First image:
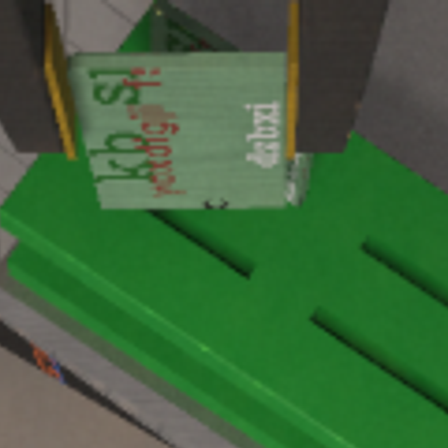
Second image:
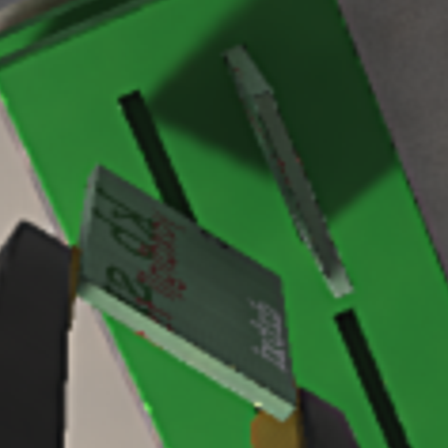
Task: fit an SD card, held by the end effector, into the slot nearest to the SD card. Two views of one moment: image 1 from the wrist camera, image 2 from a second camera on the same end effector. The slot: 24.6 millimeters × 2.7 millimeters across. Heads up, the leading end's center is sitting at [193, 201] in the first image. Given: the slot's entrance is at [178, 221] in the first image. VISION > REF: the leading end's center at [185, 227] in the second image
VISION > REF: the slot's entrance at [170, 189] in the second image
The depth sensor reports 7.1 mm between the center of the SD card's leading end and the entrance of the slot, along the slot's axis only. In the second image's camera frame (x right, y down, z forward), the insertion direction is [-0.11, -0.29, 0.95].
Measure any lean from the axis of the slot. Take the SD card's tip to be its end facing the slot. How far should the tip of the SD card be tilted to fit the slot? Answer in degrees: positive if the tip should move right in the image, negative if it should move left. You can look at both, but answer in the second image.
-7.3°

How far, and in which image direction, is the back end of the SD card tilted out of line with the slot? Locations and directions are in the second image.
7.3° to the left

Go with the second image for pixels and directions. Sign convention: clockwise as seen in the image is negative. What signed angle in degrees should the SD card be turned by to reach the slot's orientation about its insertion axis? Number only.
-33.9

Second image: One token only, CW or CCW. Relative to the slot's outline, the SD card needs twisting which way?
CW

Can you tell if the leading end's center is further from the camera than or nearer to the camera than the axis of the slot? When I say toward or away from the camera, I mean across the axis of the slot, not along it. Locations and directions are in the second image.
Further

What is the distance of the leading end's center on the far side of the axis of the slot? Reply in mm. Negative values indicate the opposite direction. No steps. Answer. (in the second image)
2.4

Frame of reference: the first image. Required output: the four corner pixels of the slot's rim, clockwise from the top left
[108, 163], [258, 264], [247, 279], [97, 178]

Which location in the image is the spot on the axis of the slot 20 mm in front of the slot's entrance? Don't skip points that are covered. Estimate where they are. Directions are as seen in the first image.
[179, 129]

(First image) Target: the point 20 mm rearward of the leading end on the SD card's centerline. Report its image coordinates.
[183, 119]

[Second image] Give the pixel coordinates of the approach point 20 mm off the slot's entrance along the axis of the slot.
[191, 247]

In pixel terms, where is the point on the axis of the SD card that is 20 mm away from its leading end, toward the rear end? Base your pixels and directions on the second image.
[185, 299]

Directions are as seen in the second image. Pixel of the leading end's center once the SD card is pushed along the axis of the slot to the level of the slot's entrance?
[178, 207]

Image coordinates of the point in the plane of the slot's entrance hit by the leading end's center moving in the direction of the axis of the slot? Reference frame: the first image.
[192, 231]
